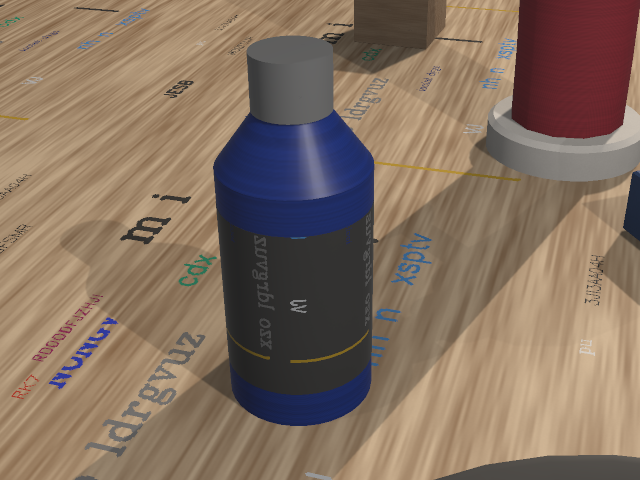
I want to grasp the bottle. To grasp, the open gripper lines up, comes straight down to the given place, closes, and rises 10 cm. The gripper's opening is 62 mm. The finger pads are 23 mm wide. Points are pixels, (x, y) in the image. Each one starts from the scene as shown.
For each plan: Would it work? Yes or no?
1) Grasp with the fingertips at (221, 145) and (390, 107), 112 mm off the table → Yes
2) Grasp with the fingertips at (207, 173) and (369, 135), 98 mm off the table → Yes
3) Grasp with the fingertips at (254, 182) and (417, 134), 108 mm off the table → No
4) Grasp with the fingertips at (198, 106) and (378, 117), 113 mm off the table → Yes
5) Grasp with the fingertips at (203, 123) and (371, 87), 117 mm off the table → Yes
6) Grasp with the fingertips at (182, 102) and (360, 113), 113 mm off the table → Yes
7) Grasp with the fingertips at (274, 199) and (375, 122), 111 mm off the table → No
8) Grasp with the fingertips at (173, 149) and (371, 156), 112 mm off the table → No
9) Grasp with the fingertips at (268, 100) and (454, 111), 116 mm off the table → No
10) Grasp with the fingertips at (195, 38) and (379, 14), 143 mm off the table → No
